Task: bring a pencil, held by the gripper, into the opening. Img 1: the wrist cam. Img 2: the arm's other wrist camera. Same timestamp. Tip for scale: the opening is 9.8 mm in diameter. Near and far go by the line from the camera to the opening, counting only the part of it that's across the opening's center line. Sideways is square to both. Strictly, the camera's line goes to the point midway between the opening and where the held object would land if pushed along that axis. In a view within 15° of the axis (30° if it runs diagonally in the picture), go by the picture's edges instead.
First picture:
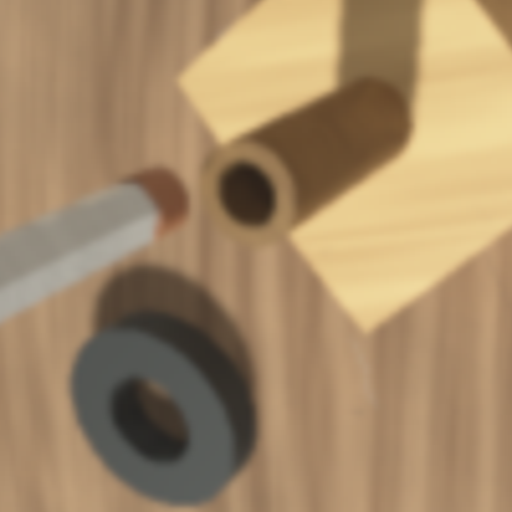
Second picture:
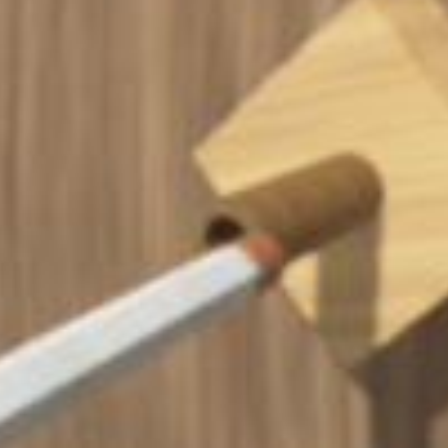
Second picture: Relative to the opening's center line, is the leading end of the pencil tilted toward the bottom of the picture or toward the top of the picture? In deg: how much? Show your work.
Leading end at (264, 257)
50 mm back along its center line: (55, 373)
If it were straight, that would be at (51, 365)
The difference has a component of 8.5 px toward the bottom of the picture
At about 8.89 px/mm, that's 8.5 / 8.89 = 1.0 mm
Its tail end leans asin(1.0 / 50) = 1° that way, so its leading end points toward the top of the picture
=> up, 1°
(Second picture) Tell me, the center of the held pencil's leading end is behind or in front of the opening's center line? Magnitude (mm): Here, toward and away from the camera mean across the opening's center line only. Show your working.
The second picture: leading end at (264, 257), opening at (227, 244)
The first picture: leading end at (167, 196), opening at (246, 194)
Let g be the gap along the axis, d the offset away from the second picture's camera, and s the offset downward in the second picture
s ≈ 4.4 mm
In the second picture it looks -4.6 mm out along the axis: 0.62 g + 0.79 d - 0.02 s = -4.6
In the first picture it looks 10.0 mm out along the axis: 0.56 g - 0.82 d - 0.07 s = 10.0
Solving: g = 4.7 mm, d = -9.4 mm
=> in front, 9.4 mm
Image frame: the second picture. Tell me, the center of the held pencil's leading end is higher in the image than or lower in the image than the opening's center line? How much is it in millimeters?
lower, 4.4 mm
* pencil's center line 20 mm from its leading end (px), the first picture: (82, 237)
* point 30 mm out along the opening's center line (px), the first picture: (126, 264)
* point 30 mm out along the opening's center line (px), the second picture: (114, 296)
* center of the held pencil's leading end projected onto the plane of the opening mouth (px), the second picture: (279, 250)
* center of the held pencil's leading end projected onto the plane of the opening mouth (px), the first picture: (184, 187)
